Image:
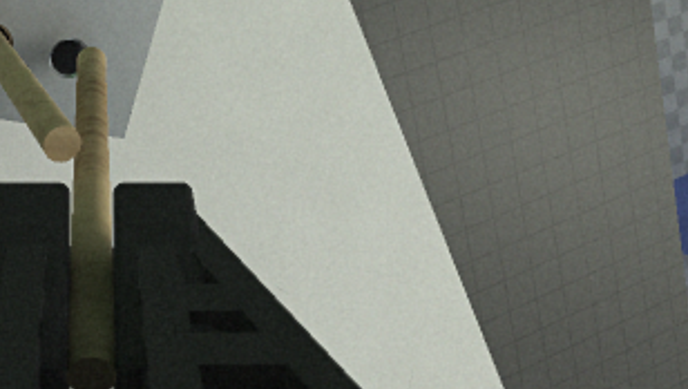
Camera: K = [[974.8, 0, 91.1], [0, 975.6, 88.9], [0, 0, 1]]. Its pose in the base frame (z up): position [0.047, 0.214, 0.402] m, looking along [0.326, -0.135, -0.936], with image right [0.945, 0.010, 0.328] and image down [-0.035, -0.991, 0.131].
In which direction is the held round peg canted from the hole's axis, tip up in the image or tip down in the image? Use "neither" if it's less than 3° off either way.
Up
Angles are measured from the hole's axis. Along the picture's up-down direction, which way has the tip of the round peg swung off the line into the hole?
Upward
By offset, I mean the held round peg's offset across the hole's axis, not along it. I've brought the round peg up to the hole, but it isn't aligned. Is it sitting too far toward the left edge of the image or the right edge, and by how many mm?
The right edge, 2.6 mm
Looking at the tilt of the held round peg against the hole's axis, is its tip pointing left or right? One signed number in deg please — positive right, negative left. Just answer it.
16
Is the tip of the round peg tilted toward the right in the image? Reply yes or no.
yes
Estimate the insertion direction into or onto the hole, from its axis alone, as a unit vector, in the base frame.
[0.04, 0.19, -0.98]
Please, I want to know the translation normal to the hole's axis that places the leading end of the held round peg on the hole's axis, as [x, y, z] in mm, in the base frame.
[-2.5, -0.4, -0.2]
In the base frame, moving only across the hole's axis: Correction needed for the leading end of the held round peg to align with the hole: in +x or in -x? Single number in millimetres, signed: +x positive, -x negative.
-2.5
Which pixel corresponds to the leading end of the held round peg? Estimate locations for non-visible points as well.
(91, 59)
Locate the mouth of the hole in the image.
(69, 58)
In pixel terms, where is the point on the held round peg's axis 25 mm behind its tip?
(91, 143)
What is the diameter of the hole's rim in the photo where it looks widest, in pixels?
36 px
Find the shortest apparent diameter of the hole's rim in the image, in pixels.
33 px
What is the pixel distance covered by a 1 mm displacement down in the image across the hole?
6.7
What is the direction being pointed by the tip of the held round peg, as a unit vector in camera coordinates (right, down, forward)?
[0.00, -0.42, 0.91]
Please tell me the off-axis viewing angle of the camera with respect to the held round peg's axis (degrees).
23°
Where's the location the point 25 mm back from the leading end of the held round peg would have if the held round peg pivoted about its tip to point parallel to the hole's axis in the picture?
(152, 121)
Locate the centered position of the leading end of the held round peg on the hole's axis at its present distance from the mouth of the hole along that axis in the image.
(73, 63)
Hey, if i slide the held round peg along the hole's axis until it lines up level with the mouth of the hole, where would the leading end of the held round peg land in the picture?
(86, 55)
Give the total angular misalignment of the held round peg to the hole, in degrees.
17°
